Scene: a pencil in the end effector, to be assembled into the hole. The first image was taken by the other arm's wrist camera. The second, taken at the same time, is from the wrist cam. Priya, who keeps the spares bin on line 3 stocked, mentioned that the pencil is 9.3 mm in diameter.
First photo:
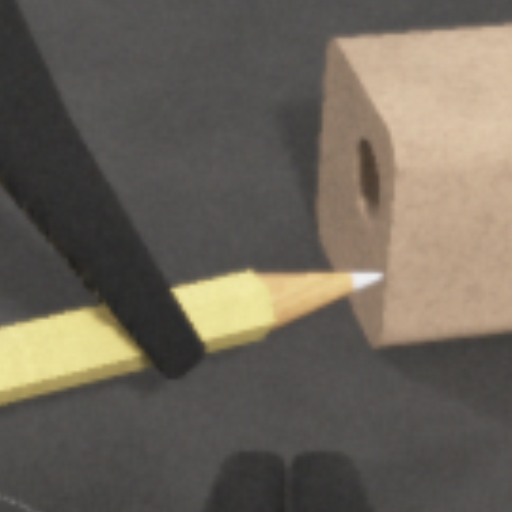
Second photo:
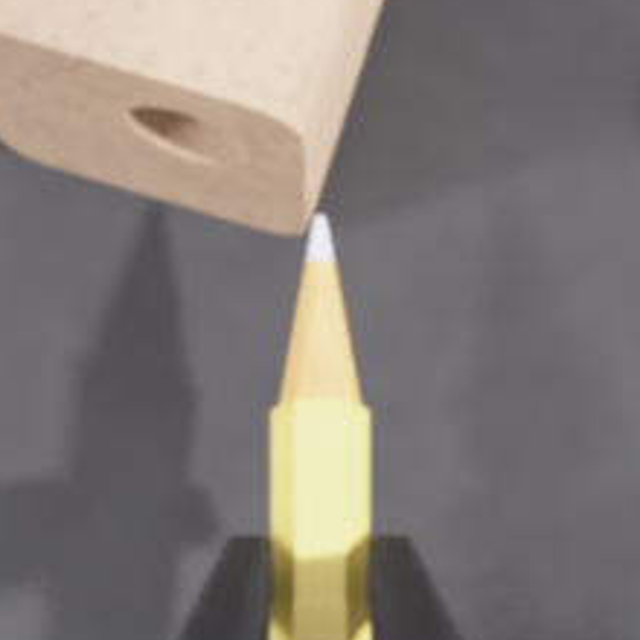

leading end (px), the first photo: [379, 275]
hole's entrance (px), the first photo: [367, 181]
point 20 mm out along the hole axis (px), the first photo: [232, 194]
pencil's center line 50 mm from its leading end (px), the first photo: [56, 353]
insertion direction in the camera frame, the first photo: [0.97, -0.10, 0.23]
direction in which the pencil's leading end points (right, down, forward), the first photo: [0.84, -0.19, 0.50]
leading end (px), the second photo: [319, 217]
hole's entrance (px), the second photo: [187, 137]
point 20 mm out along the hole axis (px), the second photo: [121, 327]
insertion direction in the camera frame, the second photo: [0.30, -0.94, 0.19]
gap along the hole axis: 1.9 mm
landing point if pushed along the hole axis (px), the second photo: [325, 200]
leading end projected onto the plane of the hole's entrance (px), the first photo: [392, 273]

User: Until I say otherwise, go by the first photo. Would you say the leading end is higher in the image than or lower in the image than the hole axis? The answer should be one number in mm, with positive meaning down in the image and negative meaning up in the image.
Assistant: +13.4

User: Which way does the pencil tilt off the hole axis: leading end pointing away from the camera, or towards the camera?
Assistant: away

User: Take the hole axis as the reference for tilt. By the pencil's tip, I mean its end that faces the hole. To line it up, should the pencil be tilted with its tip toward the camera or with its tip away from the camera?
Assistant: Tilt it 17° with its tip toward the camera.

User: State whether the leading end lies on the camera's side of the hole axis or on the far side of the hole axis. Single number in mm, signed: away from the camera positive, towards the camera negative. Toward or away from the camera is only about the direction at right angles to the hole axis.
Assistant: -8.0

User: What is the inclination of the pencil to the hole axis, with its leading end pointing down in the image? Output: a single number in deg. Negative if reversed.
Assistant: -6

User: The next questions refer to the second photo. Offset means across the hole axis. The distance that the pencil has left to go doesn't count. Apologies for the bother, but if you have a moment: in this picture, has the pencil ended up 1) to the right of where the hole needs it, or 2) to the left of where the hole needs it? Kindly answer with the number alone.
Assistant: 1

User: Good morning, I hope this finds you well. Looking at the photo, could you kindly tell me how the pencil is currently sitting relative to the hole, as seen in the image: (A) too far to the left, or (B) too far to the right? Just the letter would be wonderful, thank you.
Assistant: B

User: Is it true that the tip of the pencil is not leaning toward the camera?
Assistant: Yes

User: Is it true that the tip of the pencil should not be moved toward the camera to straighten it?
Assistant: No

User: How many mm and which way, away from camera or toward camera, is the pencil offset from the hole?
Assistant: 4.5 mm away from the camera.

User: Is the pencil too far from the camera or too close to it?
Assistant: Too far from the camera, by 4.5 mm.
